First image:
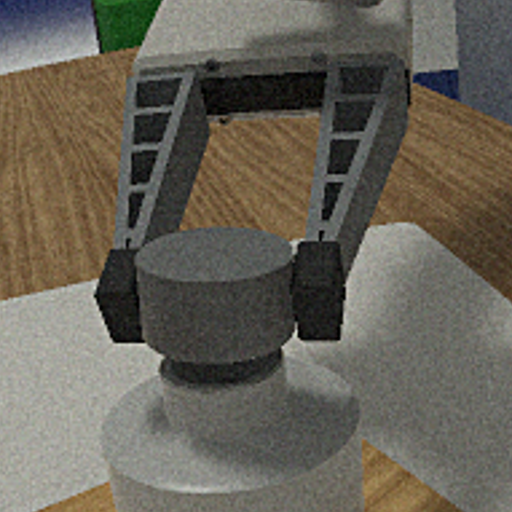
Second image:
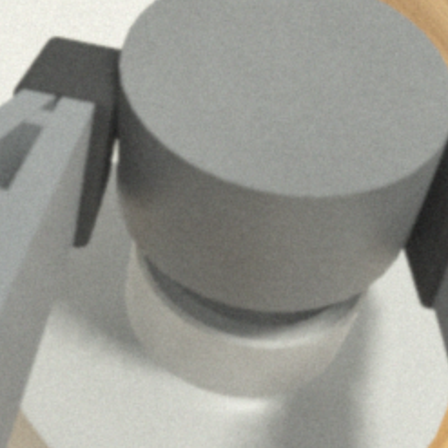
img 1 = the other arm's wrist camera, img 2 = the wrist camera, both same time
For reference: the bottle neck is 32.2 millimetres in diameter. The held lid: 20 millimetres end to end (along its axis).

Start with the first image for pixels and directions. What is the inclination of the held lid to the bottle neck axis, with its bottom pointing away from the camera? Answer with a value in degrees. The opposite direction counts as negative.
-0.6

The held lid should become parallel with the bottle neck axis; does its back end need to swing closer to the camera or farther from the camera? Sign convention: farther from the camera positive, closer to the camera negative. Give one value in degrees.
-0.6

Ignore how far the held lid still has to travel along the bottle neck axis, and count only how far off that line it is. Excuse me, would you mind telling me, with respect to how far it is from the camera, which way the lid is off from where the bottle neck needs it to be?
Too near the camera

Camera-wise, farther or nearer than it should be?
Nearer

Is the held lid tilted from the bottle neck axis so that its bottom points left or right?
left

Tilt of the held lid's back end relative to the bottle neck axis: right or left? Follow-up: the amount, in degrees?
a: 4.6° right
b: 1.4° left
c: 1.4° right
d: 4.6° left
a
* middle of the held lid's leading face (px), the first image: [218, 329]
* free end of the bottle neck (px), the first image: [221, 359]
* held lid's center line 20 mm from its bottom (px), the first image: [214, 253]
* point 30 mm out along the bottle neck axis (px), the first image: [205, 249]
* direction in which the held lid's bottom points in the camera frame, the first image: [0.05, 0.82, 0.57]
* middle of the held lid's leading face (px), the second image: [266, 188]
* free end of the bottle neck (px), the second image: [256, 243]
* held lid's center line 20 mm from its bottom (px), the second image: [290, 70]
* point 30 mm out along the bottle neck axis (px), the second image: [312, 72]
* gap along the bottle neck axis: 9 mm
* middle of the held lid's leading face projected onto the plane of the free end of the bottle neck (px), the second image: [251, 234]
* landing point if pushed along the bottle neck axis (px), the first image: [223, 361]
